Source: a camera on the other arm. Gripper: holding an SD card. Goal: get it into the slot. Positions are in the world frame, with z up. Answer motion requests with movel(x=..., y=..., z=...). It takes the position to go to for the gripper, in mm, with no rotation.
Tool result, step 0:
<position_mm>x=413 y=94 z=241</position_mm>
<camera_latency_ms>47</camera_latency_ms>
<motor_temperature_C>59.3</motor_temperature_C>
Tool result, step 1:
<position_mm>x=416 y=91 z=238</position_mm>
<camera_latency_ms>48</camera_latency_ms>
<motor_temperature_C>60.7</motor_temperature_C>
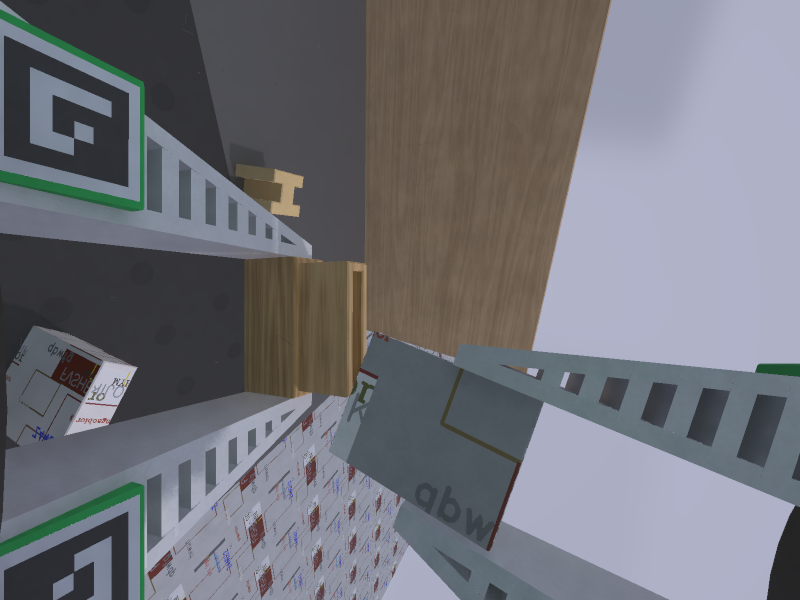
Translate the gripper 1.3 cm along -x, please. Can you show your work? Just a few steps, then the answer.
Now at x=416 y=91 z=238
Move by x=-13 y=0 z=0
x: 416 - 13 = 403
y: 91 + 0 = 91
z: 238 + 0 = 238
So: movel(x=403, y=91, z=238)
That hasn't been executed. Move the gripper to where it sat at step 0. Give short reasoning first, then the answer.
Now at x=416 y=91 z=238
Move by x=-3 y=3 z=3
x: 416 - 3 = 413
y: 91 + 3 = 94
z: 238 + 3 = 241
So: movel(x=413, y=94, z=241)
